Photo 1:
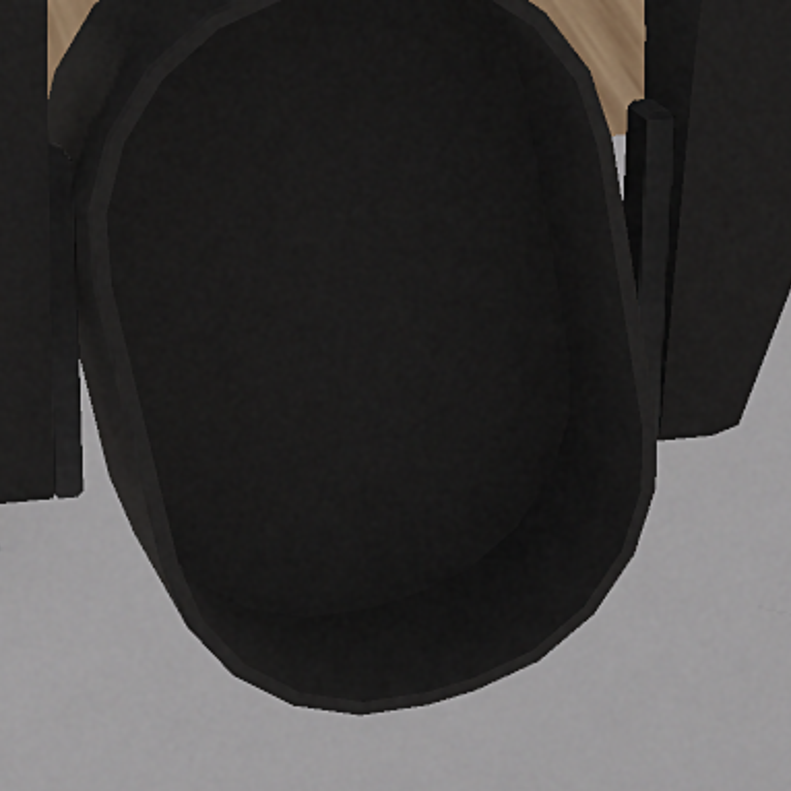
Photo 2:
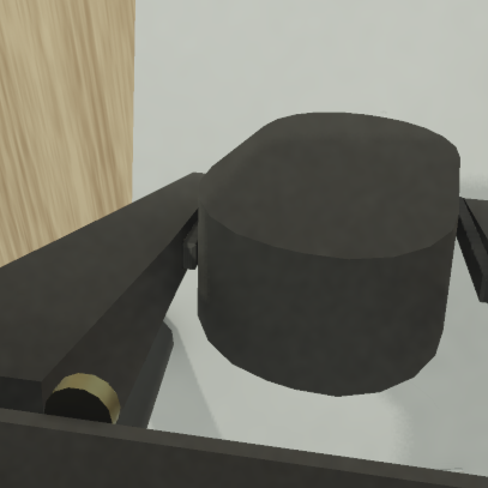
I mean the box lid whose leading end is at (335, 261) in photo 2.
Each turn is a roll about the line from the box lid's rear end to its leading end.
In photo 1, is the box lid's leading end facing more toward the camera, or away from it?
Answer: Toward
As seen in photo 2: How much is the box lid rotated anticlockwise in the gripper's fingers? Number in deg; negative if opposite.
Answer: -12
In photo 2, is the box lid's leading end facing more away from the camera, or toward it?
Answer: Away
